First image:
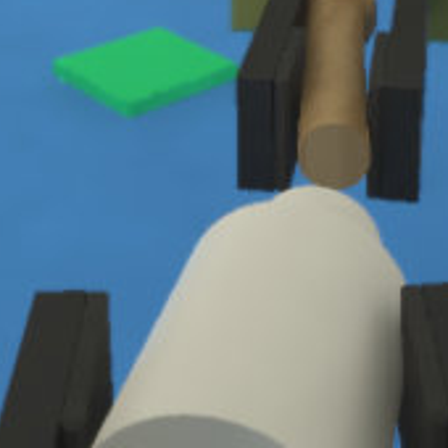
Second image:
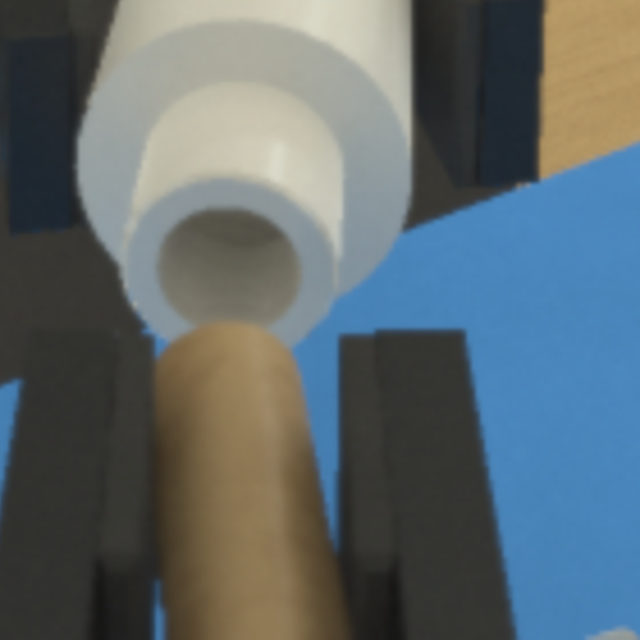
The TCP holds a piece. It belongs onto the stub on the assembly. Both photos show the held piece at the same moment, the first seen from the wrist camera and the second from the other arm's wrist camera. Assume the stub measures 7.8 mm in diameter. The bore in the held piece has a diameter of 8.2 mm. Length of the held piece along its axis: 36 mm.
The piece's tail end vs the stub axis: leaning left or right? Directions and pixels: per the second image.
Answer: right
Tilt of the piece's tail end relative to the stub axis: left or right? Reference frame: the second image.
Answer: right
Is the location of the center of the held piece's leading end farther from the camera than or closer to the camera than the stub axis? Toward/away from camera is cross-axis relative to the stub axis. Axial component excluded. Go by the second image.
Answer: farther
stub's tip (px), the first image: (333, 157)
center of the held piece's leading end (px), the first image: (318, 242)
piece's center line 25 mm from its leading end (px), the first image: (255, 427)
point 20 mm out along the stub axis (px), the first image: (333, 270)
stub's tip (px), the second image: (223, 391)
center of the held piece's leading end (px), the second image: (228, 271)
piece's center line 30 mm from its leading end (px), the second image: (265, 19)
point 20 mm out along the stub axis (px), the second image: (194, 174)
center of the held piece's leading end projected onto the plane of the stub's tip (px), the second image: (251, 422)
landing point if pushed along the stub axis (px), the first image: (320, 173)
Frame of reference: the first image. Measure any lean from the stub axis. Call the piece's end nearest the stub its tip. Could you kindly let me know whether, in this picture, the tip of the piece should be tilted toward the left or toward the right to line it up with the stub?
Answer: The tip should be tilted toward the left.
